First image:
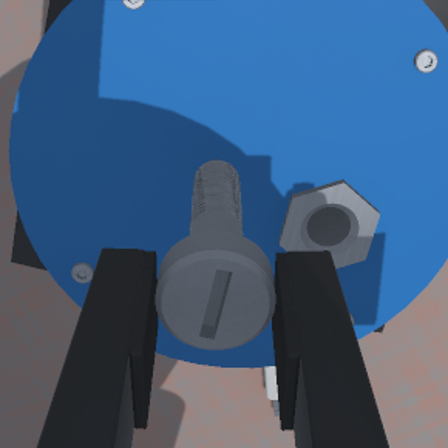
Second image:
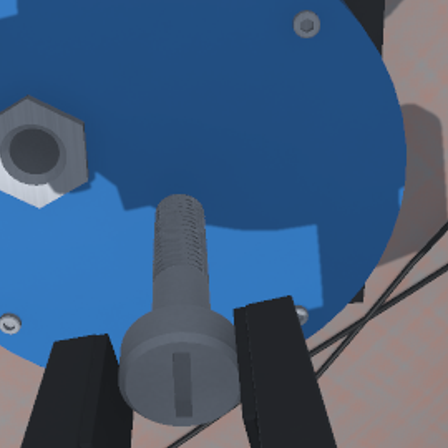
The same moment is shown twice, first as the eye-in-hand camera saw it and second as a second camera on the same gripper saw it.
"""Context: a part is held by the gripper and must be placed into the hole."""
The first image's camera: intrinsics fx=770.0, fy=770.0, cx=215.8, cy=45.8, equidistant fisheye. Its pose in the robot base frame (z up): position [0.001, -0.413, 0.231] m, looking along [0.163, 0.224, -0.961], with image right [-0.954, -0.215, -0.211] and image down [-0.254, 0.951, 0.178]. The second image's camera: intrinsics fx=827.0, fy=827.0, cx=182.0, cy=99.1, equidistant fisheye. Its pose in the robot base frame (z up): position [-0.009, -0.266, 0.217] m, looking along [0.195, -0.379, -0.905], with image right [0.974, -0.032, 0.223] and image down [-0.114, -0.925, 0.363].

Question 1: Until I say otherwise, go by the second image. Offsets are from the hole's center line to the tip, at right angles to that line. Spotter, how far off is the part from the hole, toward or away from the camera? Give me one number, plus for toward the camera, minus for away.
-4.1 mm
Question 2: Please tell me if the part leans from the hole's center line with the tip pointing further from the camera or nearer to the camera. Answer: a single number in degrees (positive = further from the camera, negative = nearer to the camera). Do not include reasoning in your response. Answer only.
0
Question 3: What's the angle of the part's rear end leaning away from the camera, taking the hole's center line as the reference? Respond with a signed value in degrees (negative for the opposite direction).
0
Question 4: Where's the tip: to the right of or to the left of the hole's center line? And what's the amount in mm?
right, 30.8 mm
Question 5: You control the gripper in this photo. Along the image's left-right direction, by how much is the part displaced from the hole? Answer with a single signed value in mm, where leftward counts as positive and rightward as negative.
-30.8 mm
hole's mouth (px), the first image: (329, 230)
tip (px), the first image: (216, 179)
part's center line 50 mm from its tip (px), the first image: (215, 303)
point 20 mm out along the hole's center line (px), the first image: (342, 272)
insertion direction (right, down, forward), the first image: [0.01, -0.23, 0.97]
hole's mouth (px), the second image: (33, 155)
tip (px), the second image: (179, 214)
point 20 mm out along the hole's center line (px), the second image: (16, 203)
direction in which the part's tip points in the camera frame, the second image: [-0.01, -0.38, 0.93]
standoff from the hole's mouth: 7.6 mm
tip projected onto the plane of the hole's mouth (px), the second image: (179, 195)
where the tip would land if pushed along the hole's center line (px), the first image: (217, 166)
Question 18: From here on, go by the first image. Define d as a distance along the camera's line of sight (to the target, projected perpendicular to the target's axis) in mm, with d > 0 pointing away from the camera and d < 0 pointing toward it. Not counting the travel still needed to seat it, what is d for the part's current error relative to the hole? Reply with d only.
-20.6
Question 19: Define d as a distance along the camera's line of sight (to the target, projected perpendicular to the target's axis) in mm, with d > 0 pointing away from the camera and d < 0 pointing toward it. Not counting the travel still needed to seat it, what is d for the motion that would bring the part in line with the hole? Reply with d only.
20.6
